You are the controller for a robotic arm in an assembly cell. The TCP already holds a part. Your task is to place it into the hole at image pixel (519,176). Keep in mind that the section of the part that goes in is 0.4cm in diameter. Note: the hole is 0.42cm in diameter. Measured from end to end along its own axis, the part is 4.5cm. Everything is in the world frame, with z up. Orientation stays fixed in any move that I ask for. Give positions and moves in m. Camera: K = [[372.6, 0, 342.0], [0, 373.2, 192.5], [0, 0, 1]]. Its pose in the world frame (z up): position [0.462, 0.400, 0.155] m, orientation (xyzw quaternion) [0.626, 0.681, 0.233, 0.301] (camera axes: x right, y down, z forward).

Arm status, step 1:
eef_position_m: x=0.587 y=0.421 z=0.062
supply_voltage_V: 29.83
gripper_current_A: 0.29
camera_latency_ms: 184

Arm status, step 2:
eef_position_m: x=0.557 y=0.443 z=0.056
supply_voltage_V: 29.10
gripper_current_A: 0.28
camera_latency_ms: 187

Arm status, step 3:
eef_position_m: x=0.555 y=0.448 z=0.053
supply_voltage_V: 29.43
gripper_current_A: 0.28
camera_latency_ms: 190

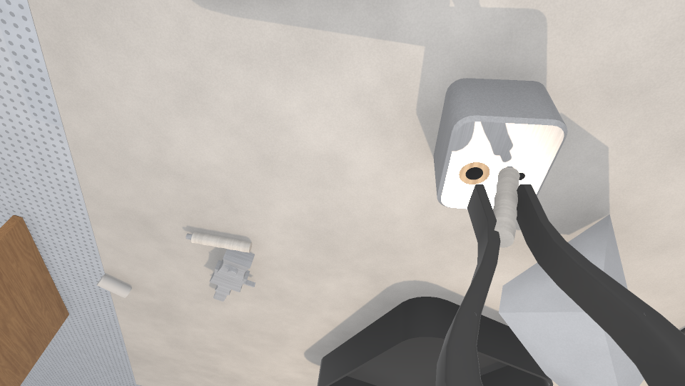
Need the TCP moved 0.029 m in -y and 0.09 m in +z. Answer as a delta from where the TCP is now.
x=0.000 y=-0.029 z=0.090
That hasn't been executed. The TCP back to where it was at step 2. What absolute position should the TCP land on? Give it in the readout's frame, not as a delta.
x=0.557 y=0.443 z=0.056
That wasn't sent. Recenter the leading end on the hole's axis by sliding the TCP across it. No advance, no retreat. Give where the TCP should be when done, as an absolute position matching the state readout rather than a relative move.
x=0.560 y=0.454 z=0.053
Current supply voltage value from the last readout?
29.43 V
